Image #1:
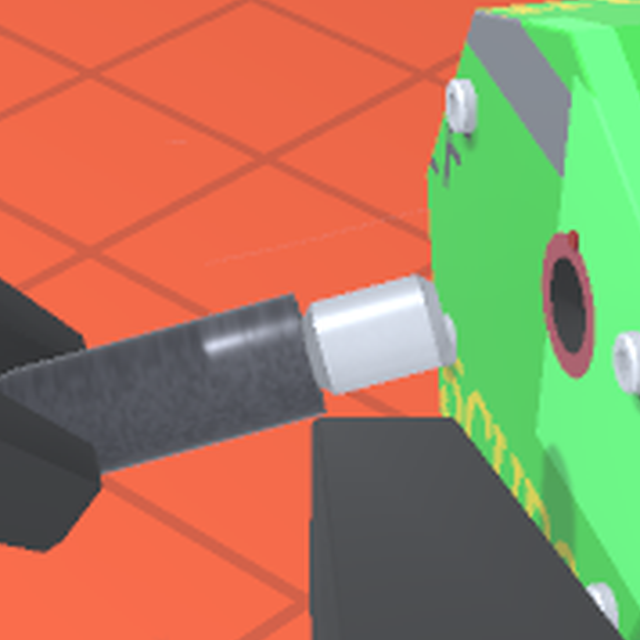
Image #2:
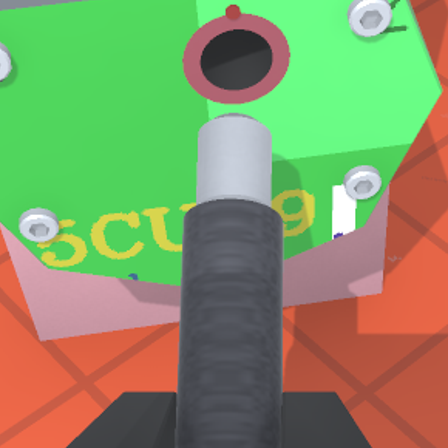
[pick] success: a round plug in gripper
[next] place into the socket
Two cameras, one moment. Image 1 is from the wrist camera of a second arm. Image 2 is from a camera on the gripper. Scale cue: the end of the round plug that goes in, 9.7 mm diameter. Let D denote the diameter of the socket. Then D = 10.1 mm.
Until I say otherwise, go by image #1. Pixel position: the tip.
(443, 316)
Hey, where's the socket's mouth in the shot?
(568, 305)
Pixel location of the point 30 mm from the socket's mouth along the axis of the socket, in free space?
(282, 342)
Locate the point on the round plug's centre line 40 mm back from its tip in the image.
(63, 420)
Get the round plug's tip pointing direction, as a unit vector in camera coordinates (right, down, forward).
[0.96, -0.26, -0.08]
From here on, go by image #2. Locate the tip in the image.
(235, 127)
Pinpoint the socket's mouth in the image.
(236, 60)
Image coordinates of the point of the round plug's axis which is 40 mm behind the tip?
(229, 417)
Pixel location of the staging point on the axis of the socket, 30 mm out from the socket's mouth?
(269, 216)
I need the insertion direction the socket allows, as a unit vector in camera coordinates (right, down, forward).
[-0.16, -0.81, 0.56]
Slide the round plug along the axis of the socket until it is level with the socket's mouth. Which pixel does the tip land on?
(223, 66)
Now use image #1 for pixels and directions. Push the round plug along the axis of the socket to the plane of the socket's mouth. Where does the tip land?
(560, 301)
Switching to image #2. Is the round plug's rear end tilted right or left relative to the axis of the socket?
left
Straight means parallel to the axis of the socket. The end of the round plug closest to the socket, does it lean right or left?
It leans right.
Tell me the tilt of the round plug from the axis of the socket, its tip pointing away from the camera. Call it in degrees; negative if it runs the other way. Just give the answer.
-15.8
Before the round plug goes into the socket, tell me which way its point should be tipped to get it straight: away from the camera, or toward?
Away
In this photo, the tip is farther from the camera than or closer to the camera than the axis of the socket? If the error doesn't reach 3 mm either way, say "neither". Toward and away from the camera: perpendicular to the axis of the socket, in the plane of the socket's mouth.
neither
